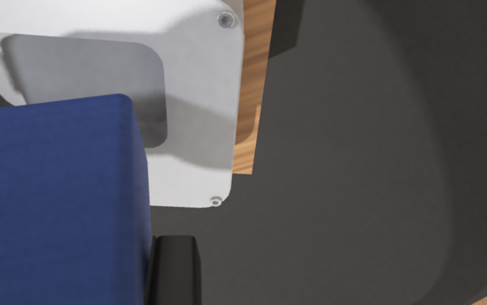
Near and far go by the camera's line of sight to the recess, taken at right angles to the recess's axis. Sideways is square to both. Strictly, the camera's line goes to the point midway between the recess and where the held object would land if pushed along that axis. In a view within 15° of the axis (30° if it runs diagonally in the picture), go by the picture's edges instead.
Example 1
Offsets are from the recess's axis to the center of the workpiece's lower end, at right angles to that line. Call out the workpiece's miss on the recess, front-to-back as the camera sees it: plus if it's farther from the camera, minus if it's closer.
+9.3 mm
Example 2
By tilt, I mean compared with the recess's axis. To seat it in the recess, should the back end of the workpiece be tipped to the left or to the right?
left
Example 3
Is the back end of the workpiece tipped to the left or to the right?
right
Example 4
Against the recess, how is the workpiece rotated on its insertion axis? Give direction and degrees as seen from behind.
Anticlockwise 5°
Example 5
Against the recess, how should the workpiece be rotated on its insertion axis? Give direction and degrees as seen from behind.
Clockwise 5°
